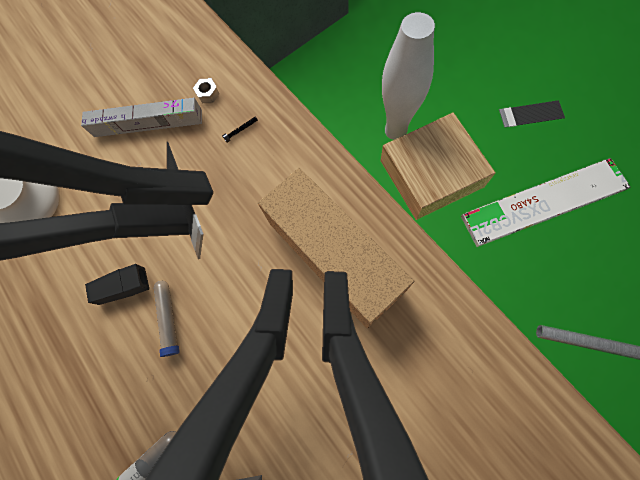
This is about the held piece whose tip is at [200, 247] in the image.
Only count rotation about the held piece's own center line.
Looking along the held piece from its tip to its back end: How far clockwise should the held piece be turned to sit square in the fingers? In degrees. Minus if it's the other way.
14
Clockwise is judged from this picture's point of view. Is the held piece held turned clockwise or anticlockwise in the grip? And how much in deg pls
Anticlockwise, 14 degrees
